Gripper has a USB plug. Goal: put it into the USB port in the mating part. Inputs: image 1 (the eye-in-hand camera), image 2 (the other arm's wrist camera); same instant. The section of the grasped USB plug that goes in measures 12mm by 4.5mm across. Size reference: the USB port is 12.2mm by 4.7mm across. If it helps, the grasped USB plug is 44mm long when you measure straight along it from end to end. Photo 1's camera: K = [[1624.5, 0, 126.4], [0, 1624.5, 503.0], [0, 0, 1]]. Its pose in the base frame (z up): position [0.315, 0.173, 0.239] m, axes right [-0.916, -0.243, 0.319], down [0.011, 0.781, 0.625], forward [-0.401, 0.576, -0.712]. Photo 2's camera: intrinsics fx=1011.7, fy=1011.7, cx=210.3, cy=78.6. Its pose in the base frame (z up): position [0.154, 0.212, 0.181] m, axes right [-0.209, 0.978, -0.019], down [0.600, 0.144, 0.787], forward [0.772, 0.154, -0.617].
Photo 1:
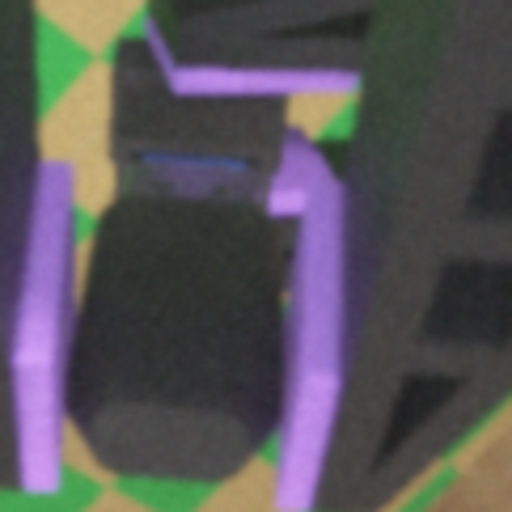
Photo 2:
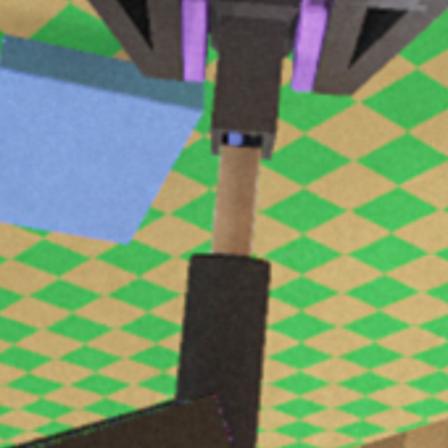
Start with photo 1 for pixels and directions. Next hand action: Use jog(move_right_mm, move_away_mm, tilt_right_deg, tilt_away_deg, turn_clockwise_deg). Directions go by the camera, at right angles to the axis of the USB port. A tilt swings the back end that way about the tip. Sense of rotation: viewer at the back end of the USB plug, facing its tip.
jog(0.0, 0.1, 0, 0, 0)
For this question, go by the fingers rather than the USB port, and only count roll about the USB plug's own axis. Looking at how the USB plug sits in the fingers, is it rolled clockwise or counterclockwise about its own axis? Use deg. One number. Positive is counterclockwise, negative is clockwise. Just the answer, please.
0
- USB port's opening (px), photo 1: (193, 180)
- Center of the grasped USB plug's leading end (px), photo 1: (192, 185)
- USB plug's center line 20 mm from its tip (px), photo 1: (183, 286)
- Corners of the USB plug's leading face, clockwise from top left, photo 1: (129, 157), (259, 167), (255, 212), (126, 202)
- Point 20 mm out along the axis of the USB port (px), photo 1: (185, 281)
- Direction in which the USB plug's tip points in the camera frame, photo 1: [0.07, -0.58, 0.81]
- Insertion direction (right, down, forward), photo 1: [0.07, -0.58, 0.81]
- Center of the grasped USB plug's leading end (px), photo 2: (240, 155)
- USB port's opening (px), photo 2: (242, 145)
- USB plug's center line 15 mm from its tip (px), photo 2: (227, 287)
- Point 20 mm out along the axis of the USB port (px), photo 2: (225, 322)
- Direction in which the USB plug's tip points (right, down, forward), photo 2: [0.10, -0.96, 0.26]
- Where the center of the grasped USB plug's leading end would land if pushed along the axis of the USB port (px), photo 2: (241, 145)
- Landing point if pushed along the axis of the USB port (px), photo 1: (193, 179)
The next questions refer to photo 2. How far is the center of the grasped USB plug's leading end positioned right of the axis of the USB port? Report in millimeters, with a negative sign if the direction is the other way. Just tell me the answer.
0
